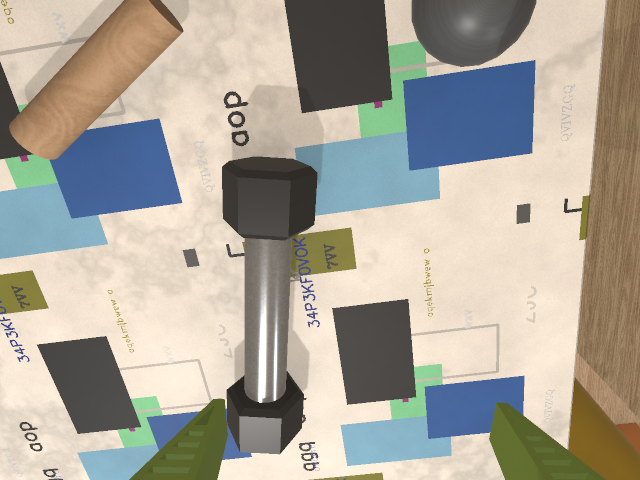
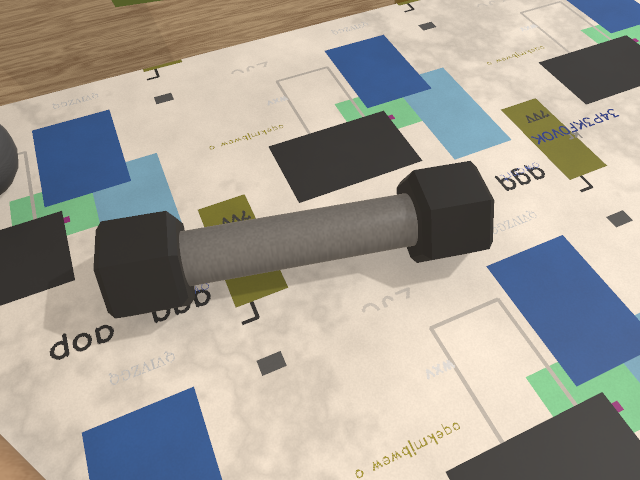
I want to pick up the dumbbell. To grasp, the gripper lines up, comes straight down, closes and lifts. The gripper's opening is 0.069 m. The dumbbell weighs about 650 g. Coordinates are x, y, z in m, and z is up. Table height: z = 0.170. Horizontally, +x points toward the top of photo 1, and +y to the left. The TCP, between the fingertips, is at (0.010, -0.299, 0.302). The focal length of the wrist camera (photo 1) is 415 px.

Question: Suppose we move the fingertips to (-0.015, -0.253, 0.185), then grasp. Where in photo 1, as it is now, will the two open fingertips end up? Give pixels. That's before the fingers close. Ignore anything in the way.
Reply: (193, 289) and (319, 290)

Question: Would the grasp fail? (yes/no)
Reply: no

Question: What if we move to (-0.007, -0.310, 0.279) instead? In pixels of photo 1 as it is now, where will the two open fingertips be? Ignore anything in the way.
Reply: (279, 403) and (492, 406)

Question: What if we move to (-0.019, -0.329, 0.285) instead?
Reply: (340, 446) and (555, 449)

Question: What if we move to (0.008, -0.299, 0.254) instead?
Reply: (255, 321) and (442, 324)

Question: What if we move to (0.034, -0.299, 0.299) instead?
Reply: (221, 330) and (501, 334)

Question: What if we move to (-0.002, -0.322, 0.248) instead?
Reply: (318, 335) and (495, 337)

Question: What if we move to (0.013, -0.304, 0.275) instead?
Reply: (260, 342) and (477, 345)

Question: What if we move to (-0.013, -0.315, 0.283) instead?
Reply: (294, 428) and (509, 431)
